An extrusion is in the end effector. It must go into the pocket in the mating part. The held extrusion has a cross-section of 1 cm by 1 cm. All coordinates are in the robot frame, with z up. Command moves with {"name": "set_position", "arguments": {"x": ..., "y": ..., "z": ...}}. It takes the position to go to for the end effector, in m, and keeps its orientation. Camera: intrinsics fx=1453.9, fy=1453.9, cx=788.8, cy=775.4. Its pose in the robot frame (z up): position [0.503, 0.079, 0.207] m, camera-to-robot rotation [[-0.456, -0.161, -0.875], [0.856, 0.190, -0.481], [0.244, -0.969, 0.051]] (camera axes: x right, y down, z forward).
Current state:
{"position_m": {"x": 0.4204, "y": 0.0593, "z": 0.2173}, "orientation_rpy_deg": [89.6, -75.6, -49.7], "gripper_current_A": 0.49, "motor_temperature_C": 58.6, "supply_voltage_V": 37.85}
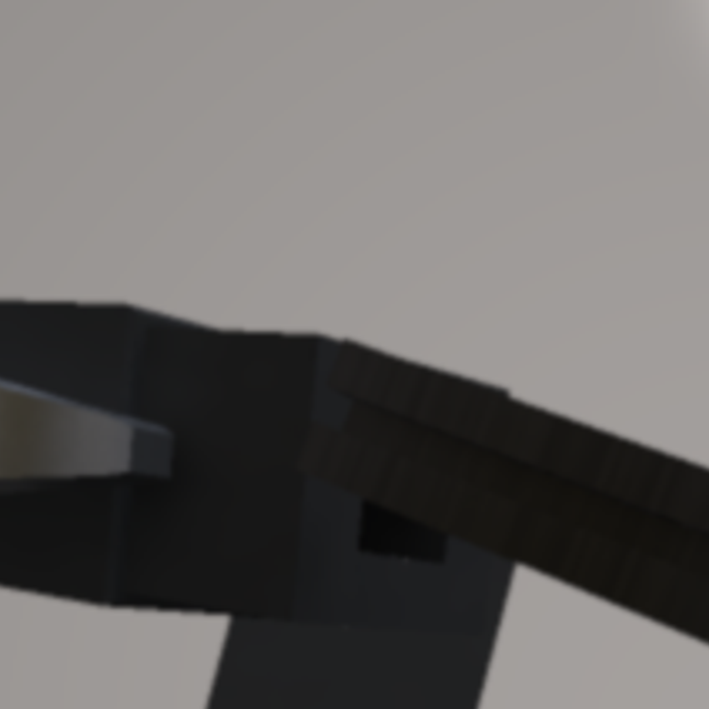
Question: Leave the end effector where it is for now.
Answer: {"name": "set_position", "arguments": {"x": 0.4204, "y": 0.0593, "z": 0.2173}}
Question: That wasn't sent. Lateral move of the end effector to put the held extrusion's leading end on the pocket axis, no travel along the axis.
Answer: {"name": "set_position", "arguments": {"x": 0.4061, "y": 0.0593, "z": 0.2158}}
